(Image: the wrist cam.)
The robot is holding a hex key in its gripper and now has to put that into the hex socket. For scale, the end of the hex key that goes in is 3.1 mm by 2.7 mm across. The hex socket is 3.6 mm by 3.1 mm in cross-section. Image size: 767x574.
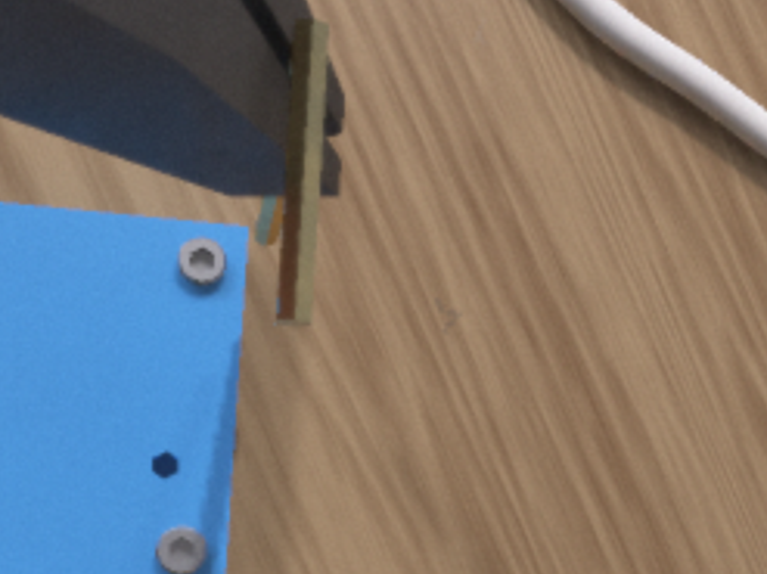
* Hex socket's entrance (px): (165, 465)
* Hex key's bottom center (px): (266, 235)
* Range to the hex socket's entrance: 19.3 cm
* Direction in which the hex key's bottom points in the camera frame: [-0.32, 0.14, 0.94]
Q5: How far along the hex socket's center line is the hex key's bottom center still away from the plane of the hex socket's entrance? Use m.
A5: Unclear when looking along the axis: roughly 0.005 to 0.026 m. A side view would settle it.
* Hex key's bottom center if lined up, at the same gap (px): (164, 456)
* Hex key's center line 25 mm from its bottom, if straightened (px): (278, 181)
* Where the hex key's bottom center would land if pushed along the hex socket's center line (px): (261, 256)
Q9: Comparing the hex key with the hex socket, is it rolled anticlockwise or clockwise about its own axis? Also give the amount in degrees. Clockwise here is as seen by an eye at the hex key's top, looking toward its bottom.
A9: Can't tell exactly from this view: somewhere between 26 degrees clockwise and 5 degrees anticlockwise. A closer look or another angle would help.
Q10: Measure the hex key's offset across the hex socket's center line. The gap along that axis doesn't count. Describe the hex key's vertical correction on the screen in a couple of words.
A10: Move it down
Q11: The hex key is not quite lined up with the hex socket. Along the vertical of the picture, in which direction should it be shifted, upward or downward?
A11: Downward
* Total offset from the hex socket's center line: 0.030 m
